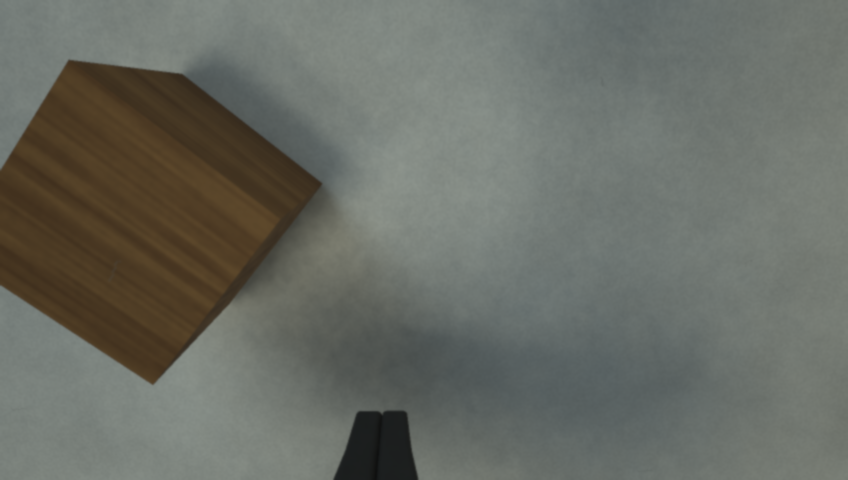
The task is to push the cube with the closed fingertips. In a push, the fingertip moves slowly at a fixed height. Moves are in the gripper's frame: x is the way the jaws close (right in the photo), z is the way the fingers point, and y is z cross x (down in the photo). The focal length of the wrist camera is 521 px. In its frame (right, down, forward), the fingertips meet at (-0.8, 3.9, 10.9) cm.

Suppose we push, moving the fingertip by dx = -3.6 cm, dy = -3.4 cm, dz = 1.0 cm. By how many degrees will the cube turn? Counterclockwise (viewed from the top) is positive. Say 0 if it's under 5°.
0
